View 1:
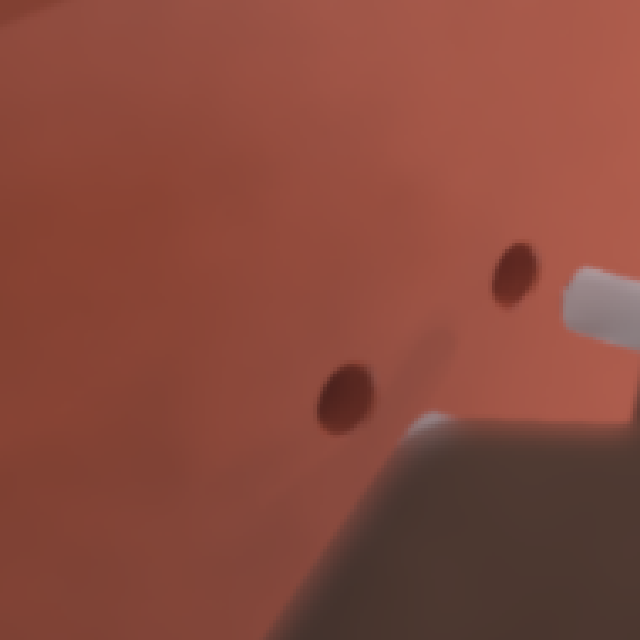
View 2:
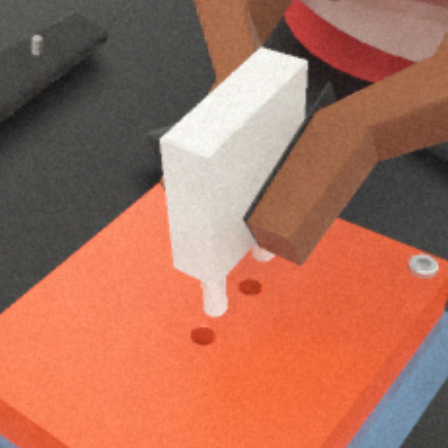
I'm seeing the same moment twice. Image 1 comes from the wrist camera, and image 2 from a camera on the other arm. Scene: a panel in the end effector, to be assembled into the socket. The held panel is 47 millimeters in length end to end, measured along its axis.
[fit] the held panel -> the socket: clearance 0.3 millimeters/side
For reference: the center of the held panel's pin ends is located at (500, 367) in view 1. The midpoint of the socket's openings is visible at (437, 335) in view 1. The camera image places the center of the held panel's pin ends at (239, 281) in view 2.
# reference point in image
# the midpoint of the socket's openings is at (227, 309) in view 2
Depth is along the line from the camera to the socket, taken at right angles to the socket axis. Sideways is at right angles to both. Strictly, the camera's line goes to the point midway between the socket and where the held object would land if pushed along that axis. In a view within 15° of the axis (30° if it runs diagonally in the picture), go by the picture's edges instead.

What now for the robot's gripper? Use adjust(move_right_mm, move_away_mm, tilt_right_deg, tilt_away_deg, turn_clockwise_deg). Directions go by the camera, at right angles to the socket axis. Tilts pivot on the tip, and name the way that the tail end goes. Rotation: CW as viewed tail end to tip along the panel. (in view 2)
adjust(-2.4, -0.7, 2, 4, 0)

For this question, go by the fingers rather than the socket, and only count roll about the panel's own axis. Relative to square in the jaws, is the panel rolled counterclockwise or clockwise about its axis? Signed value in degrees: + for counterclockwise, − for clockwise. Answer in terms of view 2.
+1
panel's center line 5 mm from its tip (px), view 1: (563, 387)
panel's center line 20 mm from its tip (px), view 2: (238, 213)
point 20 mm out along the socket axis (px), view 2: (229, 241)
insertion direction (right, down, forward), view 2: [0.11, 0.72, 0.68]
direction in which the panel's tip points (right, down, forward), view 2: [0.16, 0.67, 0.72]
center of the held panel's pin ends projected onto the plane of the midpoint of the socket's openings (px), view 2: (238, 308)
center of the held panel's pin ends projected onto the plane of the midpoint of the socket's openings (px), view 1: (416, 329)
